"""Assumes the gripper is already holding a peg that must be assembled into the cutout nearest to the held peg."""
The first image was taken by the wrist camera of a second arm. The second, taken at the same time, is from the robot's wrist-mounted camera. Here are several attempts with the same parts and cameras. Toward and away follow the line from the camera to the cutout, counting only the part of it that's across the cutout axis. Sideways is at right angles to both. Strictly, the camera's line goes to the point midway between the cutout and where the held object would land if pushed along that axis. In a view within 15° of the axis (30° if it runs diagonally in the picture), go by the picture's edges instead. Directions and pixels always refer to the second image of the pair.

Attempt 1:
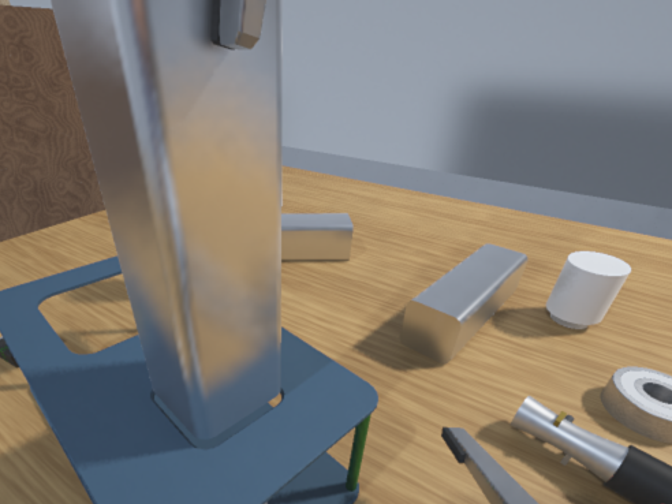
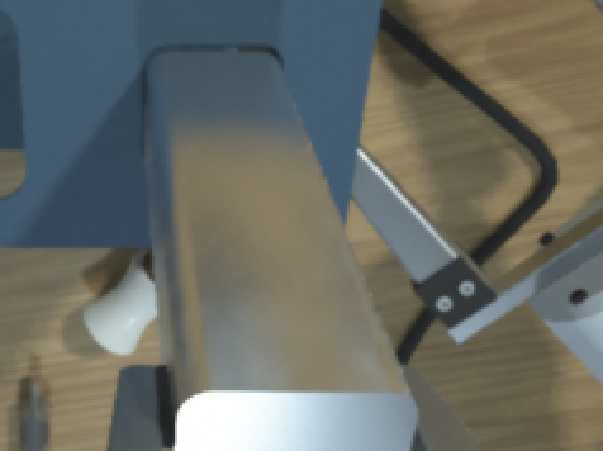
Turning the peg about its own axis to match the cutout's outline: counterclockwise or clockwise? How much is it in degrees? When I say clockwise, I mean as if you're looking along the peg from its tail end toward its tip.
0.0°
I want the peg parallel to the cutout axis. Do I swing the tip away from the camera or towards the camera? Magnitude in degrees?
0.4° towards
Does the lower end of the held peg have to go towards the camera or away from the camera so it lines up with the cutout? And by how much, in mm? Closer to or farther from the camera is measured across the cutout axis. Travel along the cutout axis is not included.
0 mm

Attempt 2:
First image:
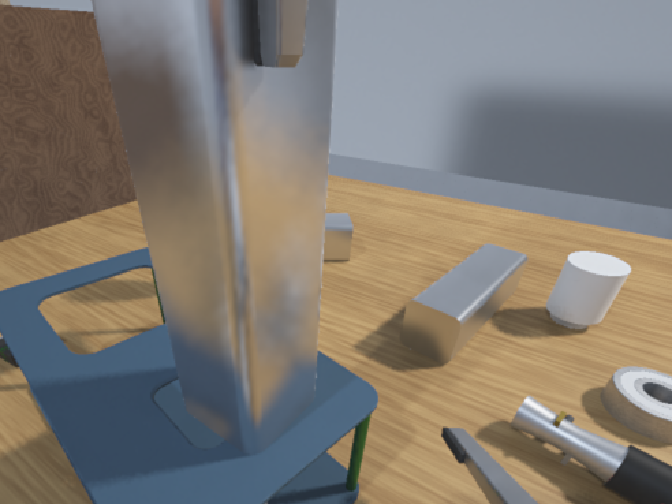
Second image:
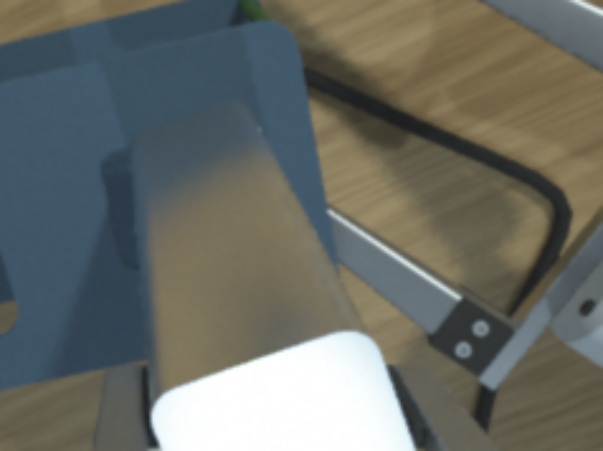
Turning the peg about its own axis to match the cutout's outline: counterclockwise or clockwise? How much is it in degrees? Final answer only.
8.5° clockwise
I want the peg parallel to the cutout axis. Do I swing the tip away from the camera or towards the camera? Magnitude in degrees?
0.8° away
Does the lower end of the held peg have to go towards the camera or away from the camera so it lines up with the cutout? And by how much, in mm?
7 mm away

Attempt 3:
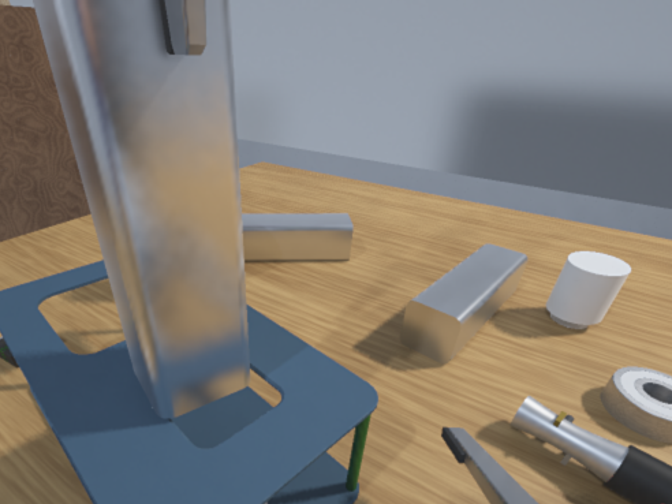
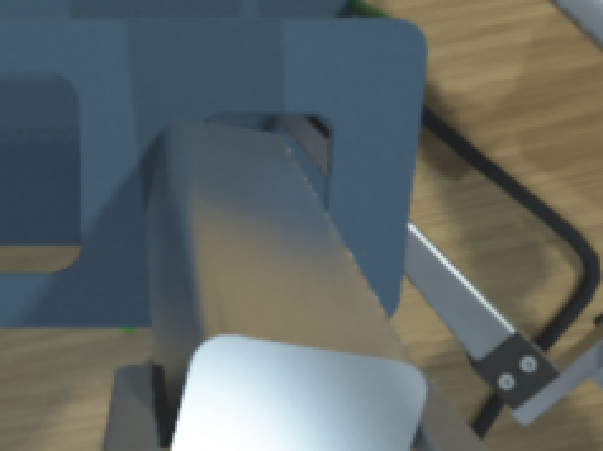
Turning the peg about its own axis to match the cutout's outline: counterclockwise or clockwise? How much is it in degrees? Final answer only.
9.1° counterclockwise
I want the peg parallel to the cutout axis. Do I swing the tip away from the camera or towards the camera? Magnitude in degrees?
1.8° towards

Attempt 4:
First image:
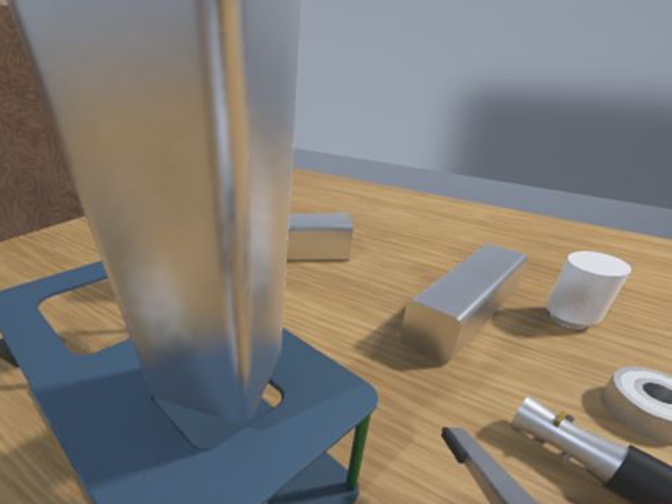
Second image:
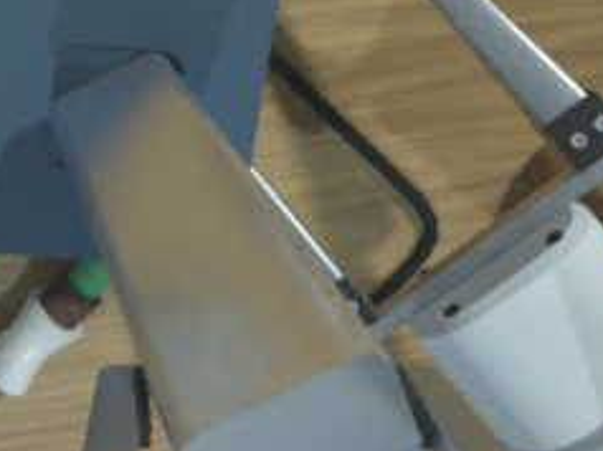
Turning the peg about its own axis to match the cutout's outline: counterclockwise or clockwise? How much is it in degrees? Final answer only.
30.2° clockwise
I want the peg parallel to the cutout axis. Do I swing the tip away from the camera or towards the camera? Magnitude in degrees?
8.3° away
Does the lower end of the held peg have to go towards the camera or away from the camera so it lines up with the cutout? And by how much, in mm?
1 mm towards

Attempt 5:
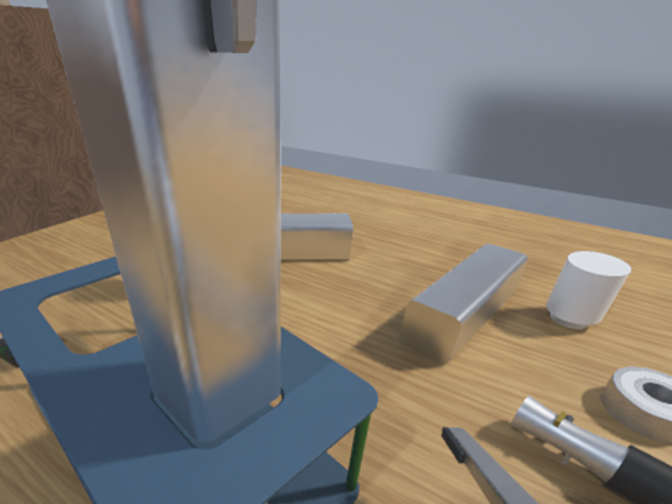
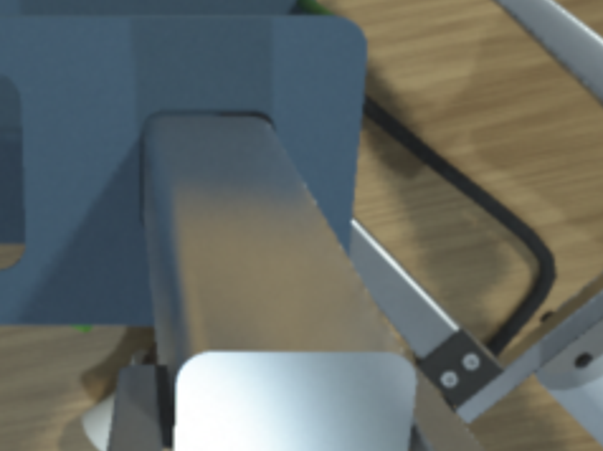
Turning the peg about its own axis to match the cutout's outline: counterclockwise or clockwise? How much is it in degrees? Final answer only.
0.0°
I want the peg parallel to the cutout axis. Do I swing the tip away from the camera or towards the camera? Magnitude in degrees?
0.0°
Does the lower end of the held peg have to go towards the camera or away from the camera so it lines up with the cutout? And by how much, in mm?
0 mm

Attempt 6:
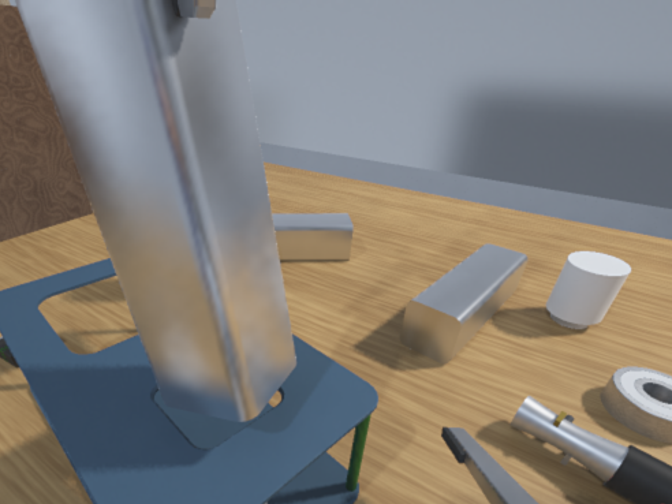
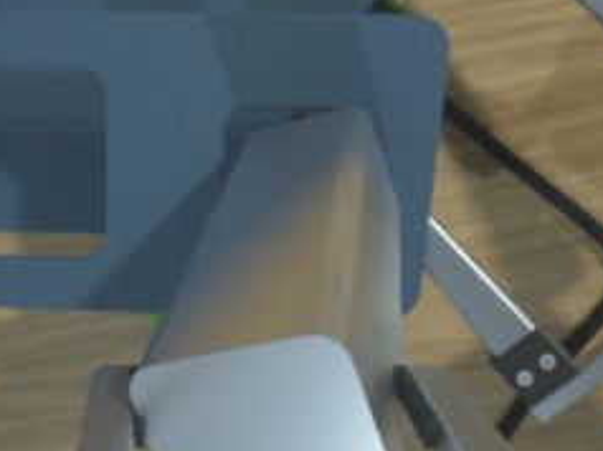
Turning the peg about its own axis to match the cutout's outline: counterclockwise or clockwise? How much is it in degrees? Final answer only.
21.9° clockwise
